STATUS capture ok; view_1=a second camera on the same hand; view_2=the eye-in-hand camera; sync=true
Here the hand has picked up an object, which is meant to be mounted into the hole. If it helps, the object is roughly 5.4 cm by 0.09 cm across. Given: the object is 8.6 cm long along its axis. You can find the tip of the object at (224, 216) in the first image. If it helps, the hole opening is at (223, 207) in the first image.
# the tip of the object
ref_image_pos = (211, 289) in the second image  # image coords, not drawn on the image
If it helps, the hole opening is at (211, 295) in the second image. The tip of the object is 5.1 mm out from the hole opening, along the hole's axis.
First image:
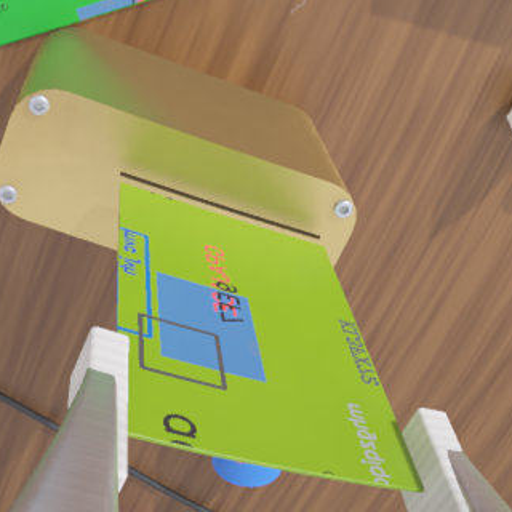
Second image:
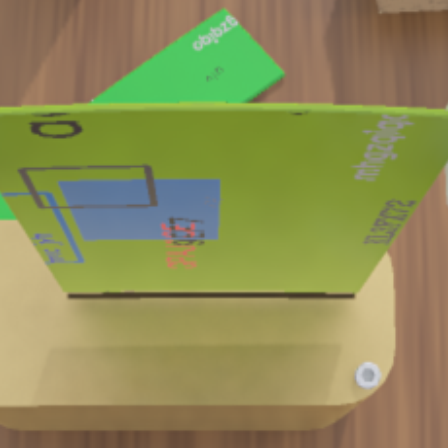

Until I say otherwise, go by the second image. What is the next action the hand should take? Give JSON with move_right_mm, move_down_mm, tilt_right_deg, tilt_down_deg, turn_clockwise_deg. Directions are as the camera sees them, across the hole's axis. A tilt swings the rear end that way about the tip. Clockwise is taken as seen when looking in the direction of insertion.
{"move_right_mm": 0.0, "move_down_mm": 0.0, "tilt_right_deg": 0, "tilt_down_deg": 0, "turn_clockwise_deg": 0}
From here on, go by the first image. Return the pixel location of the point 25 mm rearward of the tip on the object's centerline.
(236, 270)
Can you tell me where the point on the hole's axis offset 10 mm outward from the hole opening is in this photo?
(226, 226)
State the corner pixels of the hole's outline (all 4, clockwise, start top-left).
(125, 172), (317, 234), (315, 238), (123, 176)
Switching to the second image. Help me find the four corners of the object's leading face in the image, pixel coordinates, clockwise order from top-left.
(71, 287), (350, 288), (351, 292), (71, 292)
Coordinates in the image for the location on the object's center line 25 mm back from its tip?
(211, 254)
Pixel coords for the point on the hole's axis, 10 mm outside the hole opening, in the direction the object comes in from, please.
(211, 283)
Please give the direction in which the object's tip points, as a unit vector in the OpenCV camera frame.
[-0.01, 0.03, 1.00]
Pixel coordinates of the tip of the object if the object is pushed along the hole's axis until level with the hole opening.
(211, 295)
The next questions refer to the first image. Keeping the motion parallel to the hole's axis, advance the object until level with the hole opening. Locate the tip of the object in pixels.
(223, 207)
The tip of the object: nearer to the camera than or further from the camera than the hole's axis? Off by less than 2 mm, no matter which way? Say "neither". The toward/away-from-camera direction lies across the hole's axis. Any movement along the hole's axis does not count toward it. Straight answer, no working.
neither
